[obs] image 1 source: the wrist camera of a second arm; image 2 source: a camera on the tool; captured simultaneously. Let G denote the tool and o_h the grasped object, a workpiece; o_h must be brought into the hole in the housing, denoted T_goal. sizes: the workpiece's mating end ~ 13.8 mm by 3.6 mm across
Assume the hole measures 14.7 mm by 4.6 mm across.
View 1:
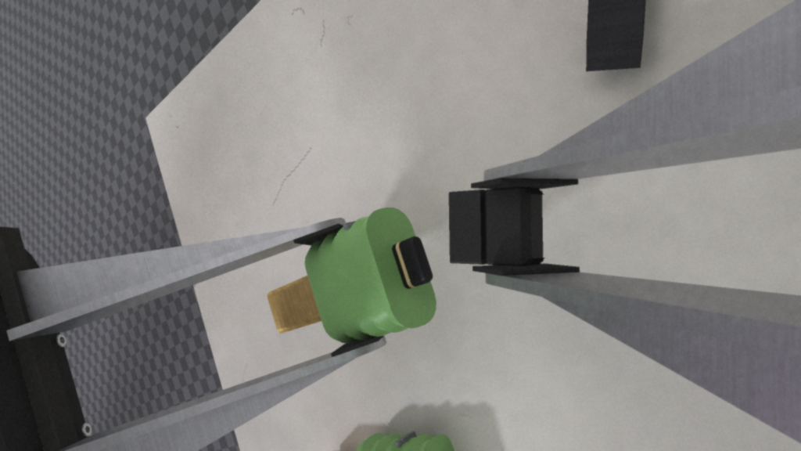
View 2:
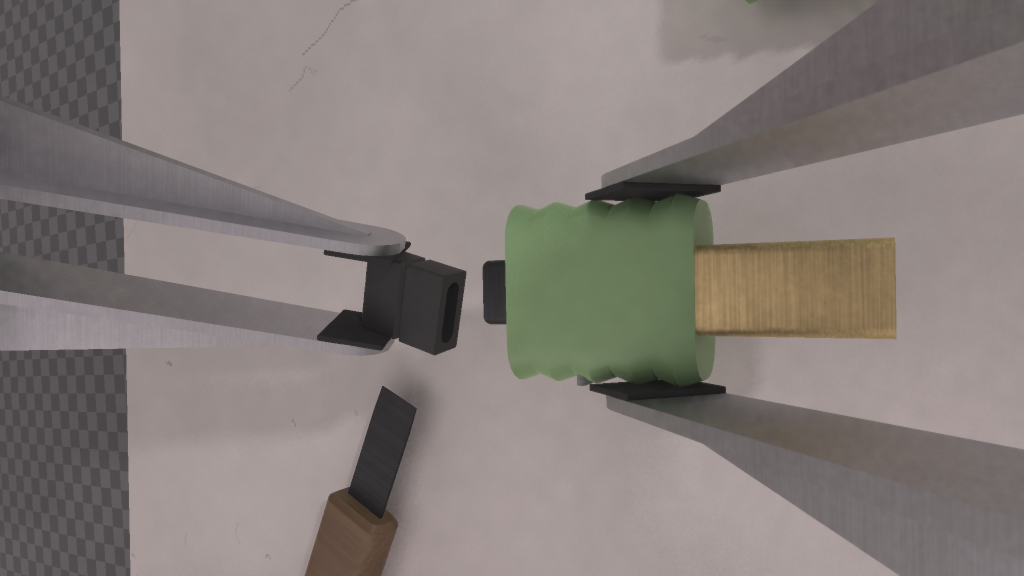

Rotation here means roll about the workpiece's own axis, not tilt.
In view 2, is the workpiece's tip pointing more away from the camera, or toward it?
Away
